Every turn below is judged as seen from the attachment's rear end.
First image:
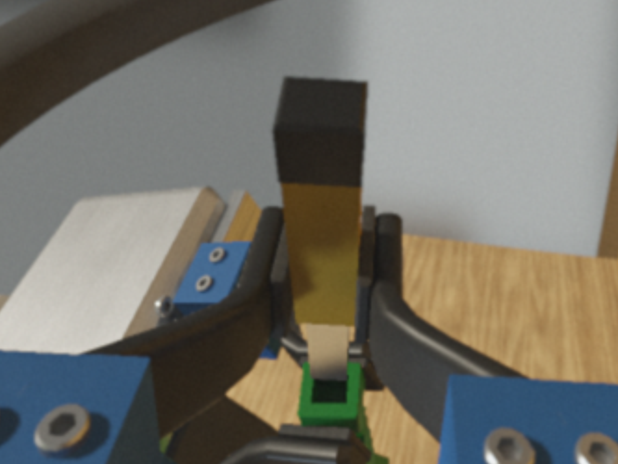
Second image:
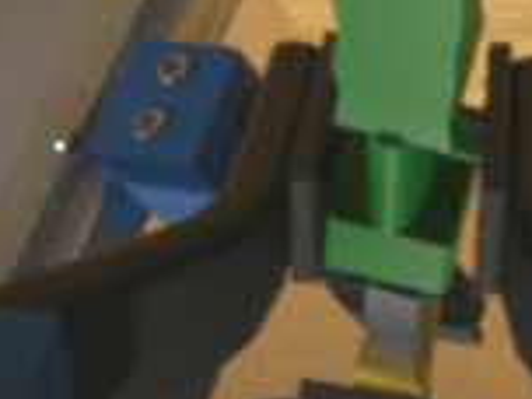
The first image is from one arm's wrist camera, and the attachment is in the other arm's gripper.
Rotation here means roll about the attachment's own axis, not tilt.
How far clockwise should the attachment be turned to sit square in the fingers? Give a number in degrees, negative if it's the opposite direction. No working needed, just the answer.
-10
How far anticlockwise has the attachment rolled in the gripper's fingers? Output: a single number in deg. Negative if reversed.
-10
